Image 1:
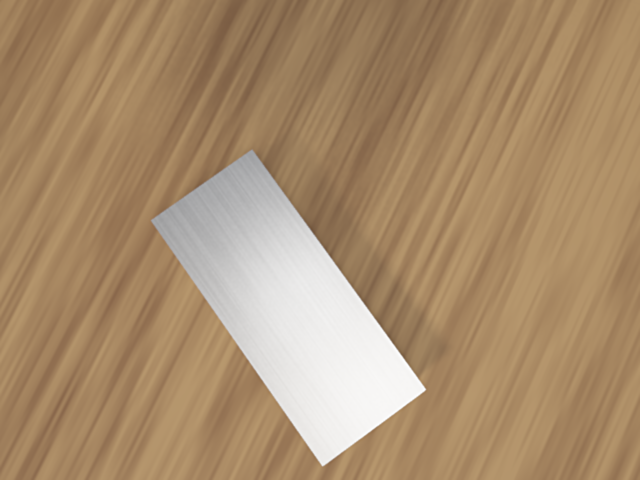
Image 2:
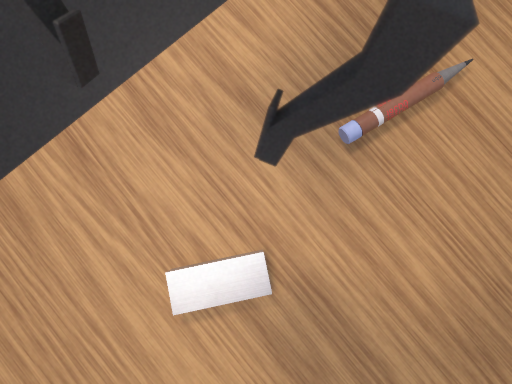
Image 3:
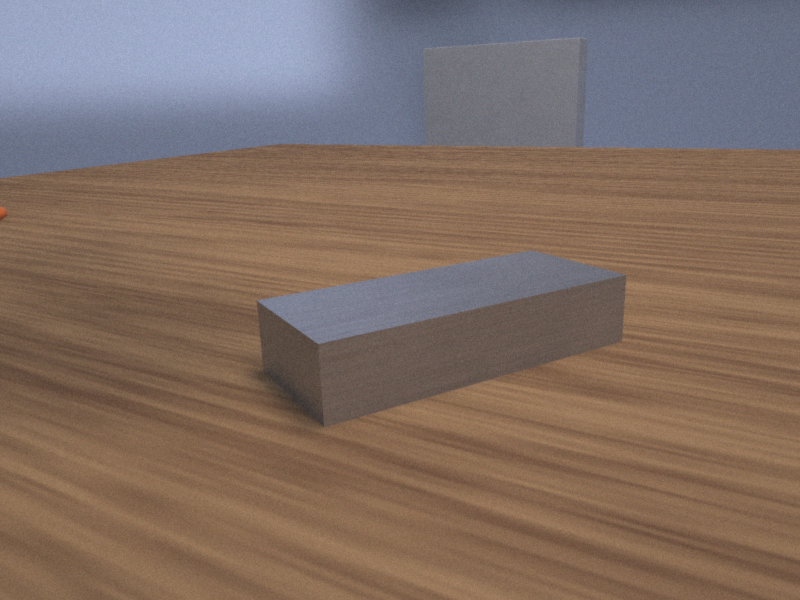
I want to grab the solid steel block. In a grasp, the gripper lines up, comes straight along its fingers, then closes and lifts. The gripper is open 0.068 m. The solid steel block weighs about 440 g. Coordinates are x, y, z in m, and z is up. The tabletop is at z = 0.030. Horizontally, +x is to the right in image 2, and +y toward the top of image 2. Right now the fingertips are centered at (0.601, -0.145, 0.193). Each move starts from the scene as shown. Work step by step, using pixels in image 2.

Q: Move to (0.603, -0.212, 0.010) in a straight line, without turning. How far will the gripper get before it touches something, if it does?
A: Path of the gripper's tip: (174, 114) to (227, 244)
Height above the table: 0.163 m to -0.020 m
After 0.156 m, a finger hits the solid steel block at (263, 252).
Answer: About 0.156 m

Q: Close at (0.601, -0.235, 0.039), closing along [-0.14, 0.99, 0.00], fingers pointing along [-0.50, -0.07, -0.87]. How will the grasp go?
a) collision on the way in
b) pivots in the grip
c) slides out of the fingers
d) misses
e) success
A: Open fingertips: (216, 235) and (226, 312)
Their height above the table: 0.009 m
Way in: clear.
The fingers overlap it by 0.013 m from their tips.
Width at the pads: 0.036 m
Once gripped, the pads press on it head-on.
Weight: about 440 g
Center of mass: (220, 280)
The pads can hold that.
Answer: e

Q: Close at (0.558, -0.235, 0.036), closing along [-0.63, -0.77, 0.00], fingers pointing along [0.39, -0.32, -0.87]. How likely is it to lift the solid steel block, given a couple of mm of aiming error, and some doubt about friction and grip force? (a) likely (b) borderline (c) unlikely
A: Open fingertips: (149, 303) and (198, 243)
Their height above the table: 0.006 m
Way in: clear.
The fingers overlap it by 0.013 m from their tips.
They meet a corner or a slope.
That's too steep for friction to hold.
Answer: c
